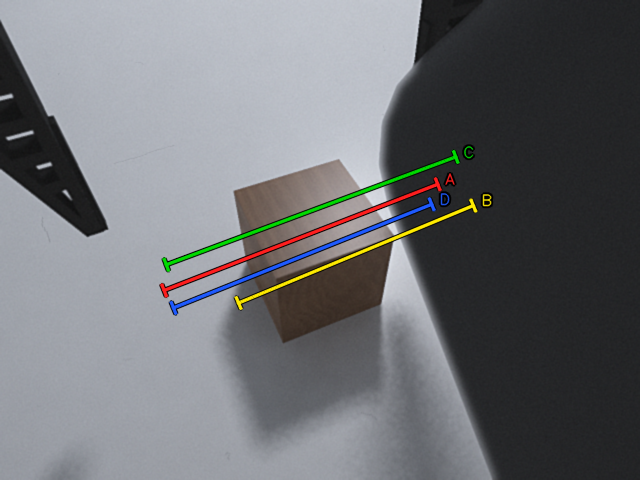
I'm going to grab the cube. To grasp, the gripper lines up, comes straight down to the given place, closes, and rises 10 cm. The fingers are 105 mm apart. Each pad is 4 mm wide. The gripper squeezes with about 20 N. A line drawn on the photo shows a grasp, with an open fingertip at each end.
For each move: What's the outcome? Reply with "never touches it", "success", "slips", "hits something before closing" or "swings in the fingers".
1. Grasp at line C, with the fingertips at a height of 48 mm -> never touches it
